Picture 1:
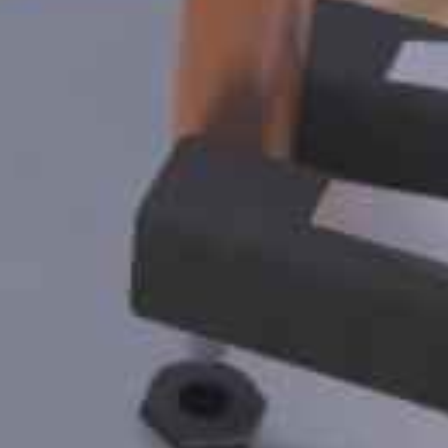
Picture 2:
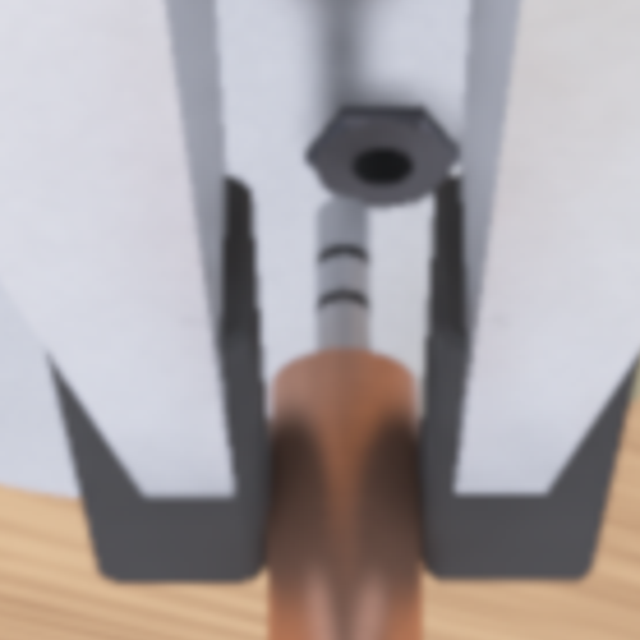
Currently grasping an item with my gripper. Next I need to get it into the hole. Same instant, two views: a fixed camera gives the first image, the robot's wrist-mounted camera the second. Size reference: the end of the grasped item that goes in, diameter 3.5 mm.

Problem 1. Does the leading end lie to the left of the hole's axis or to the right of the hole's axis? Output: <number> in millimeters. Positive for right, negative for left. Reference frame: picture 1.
-0.3

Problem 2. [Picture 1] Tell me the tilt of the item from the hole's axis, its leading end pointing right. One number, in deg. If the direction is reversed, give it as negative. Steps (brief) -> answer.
Leading end at [205, 351]
30 mm back along its center line: [240, 58]
If it were straight, that would be at [236, 56]
The difference has a component of 4.4 px right
At about 14.1 px/mm, that's 4.4 / 14.1 = 0.3 mm
Its back end leans asin(0.3 / 30) = 1° that way, so its leading end points left
Answer: -1

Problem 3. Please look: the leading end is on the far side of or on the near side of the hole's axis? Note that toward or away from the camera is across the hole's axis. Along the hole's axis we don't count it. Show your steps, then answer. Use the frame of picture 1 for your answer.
Picture 1: leading end at [205, 351], hole at [204, 399]
Picture 2: leading end at [343, 207], hole at [382, 166]
Let g be the gap along the axis, d the offset away from picture 1's camera, and s the offset to the right in picture 1
s ≈ -0.3 mm
In picture 1 it looks 3.7 mm out along the axis: 0.7 g + 0.72 d = 3.7
In picture 2 it looks -2.6 mm across the axis (right is positive): -0.97 d - 0.25 s = -2.6
Solving: g = 2.4 mm, d = 2.8 mm
Answer: far side

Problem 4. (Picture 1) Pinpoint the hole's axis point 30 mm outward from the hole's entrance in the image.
[234, 108]

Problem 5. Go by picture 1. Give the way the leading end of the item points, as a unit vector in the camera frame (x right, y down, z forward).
[0.02, 0.76, 0.64]

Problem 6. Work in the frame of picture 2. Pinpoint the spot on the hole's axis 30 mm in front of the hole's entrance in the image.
[389, 577]

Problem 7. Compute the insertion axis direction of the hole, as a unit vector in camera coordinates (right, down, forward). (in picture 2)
[0.00, -0.88, 0.48]

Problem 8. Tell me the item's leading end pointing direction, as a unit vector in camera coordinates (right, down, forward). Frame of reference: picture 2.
[0.00, -0.87, 0.49]

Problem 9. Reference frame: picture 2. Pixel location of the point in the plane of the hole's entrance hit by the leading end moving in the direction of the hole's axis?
[342, 176]

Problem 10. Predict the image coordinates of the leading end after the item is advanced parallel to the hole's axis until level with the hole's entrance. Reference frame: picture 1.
[203, 374]
